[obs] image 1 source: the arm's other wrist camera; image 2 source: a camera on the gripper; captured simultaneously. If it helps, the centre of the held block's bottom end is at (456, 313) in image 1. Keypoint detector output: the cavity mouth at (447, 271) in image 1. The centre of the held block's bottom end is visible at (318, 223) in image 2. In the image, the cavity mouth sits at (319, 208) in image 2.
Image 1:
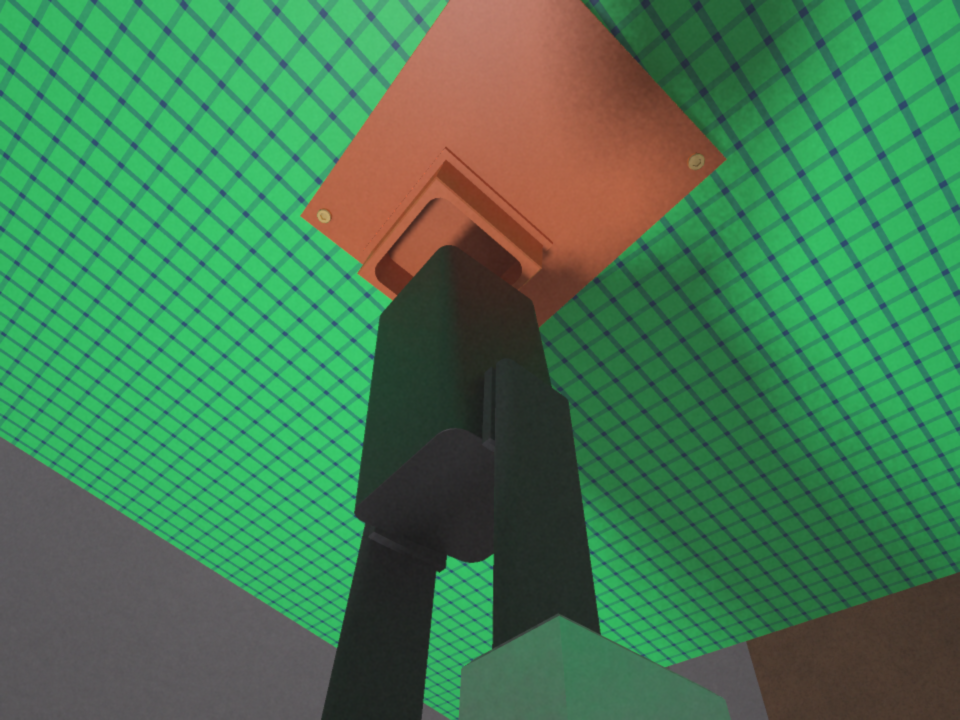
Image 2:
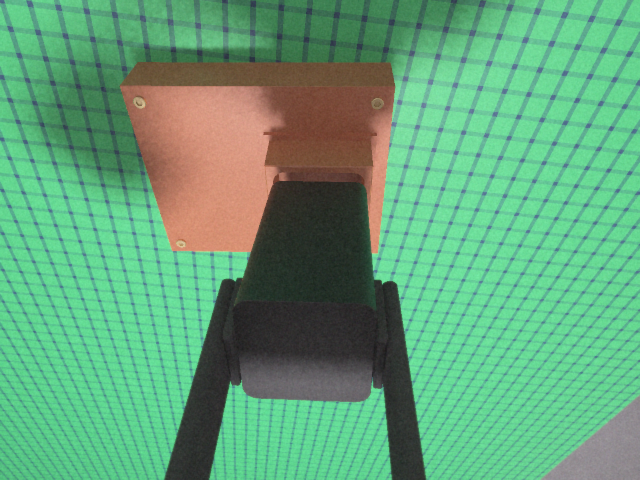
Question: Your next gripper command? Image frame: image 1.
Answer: Tilt the held block's back end 10.7° left and 3.5° towards the camera, pivoting on its leading end. Move the held block 5.5 mm left and 2.8 mm towards the camera. Then guide it straight in.
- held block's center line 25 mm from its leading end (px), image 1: (459, 381)
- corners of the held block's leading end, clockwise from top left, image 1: (446, 239), (539, 305), (464, 375), (373, 321)
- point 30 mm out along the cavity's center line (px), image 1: (427, 328)
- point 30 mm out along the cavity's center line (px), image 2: (316, 271)
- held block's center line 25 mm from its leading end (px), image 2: (314, 269)
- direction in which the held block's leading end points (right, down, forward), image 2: [0.05, -0.53, 0.85]
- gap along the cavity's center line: 14.9 mm
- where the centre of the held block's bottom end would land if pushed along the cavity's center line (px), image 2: (320, 194)
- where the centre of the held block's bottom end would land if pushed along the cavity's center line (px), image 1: (464, 286)
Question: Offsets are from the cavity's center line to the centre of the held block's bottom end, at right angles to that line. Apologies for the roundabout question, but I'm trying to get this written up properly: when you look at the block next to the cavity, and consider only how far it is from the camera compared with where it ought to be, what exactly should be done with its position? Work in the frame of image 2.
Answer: Move it farther from the camera
